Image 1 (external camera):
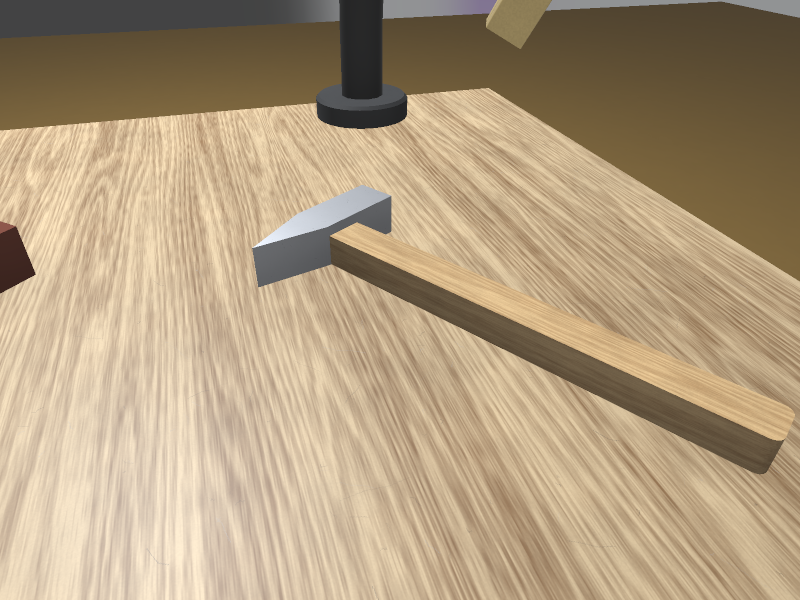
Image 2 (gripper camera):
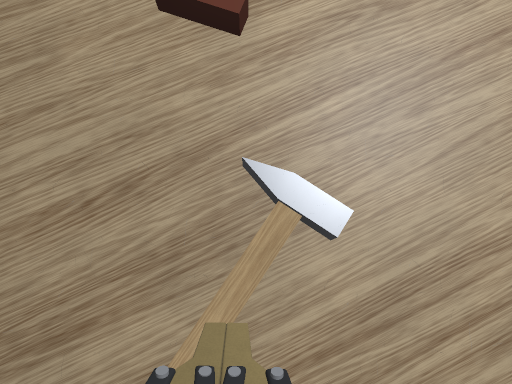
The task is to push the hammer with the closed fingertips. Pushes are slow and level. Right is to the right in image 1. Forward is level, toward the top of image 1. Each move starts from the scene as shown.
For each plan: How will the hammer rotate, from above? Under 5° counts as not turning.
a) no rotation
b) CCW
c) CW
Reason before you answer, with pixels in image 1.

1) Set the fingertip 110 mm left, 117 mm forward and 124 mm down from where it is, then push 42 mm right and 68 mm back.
Center of mass: [353, 240]
Path: [299, 191] to [354, 239]
Looking along the push, its line passes 1 mm right of the center of mass.
That leaves almost no lever to turn it.
Answer: a

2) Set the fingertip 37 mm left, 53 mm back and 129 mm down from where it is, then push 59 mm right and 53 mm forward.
Center of mass: [353, 240]
Path: [409, 358] to [518, 294]
Looking along the push, its line passes 99 mm right of the center of mass.
Pushing on the right turns it counterclockwise.
Answer: b

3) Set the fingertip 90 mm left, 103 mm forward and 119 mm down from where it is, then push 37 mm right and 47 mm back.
Center of mass: [353, 240]
Path: [327, 192] to [381, 226]
Looking along the push, its line passes 16 mm left of the center of mass.
Pushing on the left turns it clockwise.
Answer: c

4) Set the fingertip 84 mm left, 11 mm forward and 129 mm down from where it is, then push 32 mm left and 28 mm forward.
Center of mass: [353, 240]
Path: [322, 281] to [272, 255]
Looking along the push, its line passes 40 mm left of the center of mass.
Pushing on the left turns it clockwise.
Answer: c

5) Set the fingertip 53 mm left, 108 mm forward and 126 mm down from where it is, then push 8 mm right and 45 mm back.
Center of mass: [353, 240]
Path: [382, 200] to [394, 231]
Looking along the push, its line passes 26 mm left of the center of mass.
Pushing on the left turns it clockwise.
Answer: c
